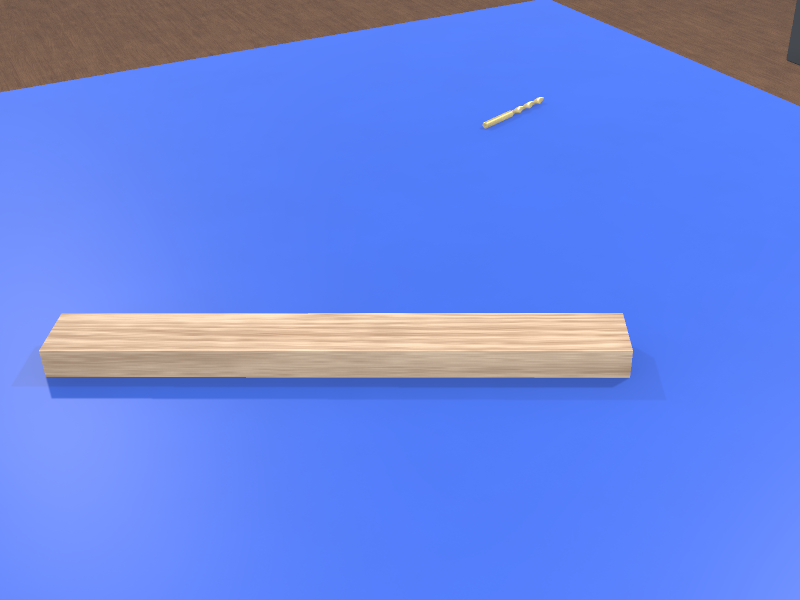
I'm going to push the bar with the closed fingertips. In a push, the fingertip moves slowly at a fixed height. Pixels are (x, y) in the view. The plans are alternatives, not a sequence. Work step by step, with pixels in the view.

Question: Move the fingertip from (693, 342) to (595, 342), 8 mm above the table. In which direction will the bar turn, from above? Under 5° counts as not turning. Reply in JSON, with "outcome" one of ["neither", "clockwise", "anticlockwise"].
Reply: Center of mass: (335, 344)
The line of the push goes through the center of mass.
That leaves almost no lever to turn it.
Answer: {"outcome": "neither"}

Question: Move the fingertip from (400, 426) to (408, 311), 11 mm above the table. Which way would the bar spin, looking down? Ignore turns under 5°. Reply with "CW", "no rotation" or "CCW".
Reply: Center of mass: (335, 344)
Looking along the push, its line passes 33 mm right of the center of mass.
Pushing on the right turns it counterclockwise.
Answer: CCW
